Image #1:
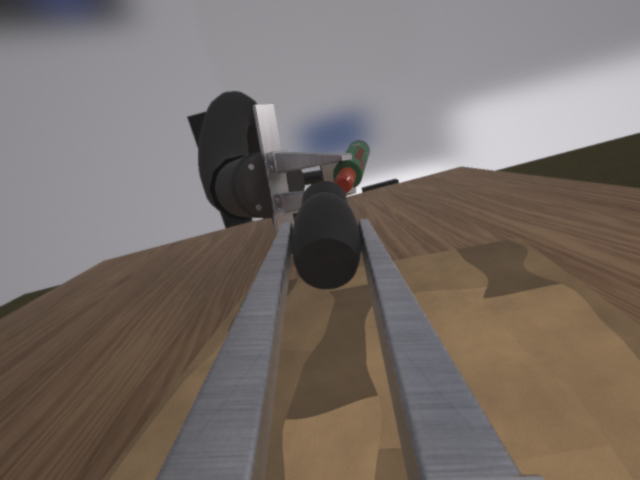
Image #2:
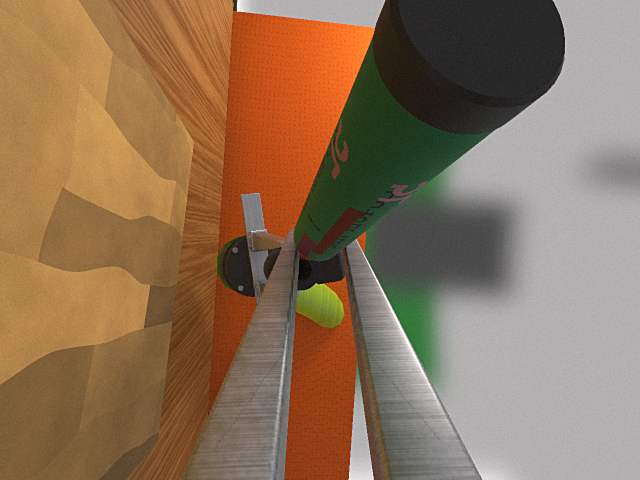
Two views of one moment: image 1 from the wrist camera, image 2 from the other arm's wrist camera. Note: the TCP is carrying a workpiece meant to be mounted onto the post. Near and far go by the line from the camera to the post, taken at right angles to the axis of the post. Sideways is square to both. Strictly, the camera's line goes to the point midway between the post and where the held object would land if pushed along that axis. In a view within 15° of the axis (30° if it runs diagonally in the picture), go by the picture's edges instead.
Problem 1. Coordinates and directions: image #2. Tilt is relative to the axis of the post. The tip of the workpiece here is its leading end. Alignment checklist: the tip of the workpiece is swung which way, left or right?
right
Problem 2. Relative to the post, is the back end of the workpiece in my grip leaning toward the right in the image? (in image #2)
No
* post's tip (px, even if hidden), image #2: (309, 248)
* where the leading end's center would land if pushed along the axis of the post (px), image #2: (310, 260)
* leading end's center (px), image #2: (301, 269)
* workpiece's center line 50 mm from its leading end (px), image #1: (326, 263)
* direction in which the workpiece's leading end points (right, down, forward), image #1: [-0.01, -0.51, 0.86]
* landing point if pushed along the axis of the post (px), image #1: (333, 185)
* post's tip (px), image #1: (343, 184)
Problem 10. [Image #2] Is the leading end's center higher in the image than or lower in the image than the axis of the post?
lower
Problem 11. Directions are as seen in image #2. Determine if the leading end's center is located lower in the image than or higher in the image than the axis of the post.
lower
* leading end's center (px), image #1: (324, 202)
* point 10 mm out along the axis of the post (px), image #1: (340, 189)
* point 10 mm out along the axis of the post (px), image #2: (305, 252)
